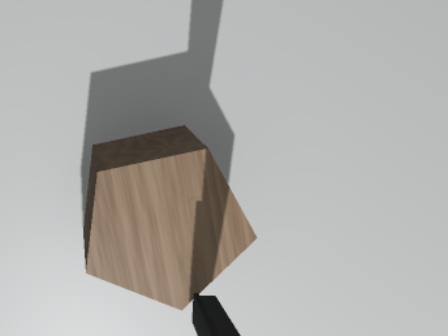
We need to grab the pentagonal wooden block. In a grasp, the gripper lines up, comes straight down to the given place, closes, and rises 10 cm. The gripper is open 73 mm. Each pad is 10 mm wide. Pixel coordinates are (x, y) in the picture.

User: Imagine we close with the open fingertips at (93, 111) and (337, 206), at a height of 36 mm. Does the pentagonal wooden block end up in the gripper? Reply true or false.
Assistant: false
